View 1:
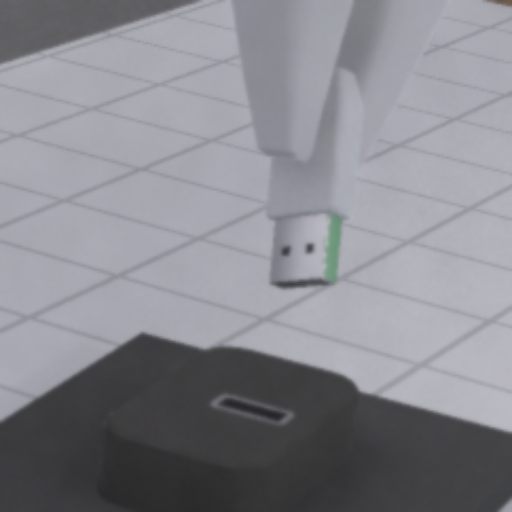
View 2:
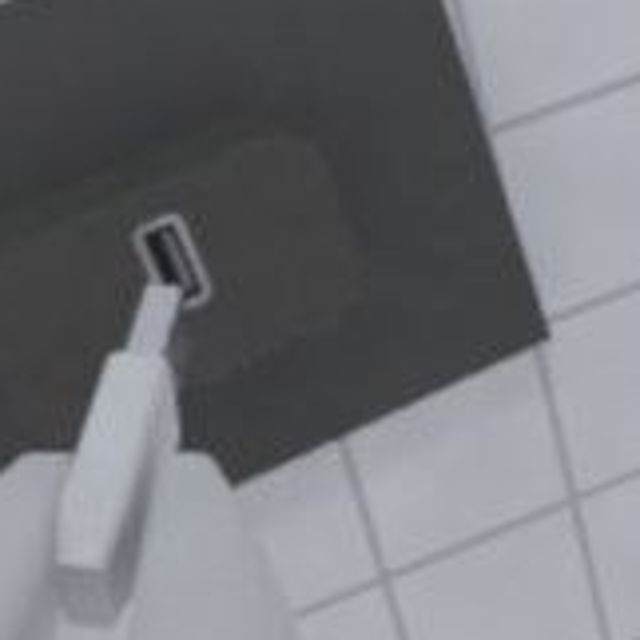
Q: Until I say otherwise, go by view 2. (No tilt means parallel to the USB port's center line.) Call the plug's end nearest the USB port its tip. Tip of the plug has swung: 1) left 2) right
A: 2
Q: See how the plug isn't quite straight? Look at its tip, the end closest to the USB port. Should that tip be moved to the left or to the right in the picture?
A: Left
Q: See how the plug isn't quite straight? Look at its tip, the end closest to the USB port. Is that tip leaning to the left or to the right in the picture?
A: Right
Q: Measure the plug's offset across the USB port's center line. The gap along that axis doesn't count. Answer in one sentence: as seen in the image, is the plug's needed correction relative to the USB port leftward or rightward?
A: Its needed correction is rightward.
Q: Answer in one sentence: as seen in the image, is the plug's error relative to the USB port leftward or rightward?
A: Its error is leftward.
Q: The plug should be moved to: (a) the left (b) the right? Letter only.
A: b
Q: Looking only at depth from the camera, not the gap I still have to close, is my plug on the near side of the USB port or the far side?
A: It's on the near side.
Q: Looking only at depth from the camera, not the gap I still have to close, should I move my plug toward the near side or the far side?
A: Toward the far side.
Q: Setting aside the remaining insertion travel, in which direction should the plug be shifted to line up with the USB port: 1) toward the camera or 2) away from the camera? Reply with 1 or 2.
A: 2
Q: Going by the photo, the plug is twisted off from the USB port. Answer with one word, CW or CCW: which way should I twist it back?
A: CCW
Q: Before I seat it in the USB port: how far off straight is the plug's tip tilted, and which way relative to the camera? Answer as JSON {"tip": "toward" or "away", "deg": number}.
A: {"tip": "toward", "deg": 17}
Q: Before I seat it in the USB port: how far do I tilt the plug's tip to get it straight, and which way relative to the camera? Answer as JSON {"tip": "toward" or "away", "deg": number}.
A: {"tip": "away", "deg": 17}
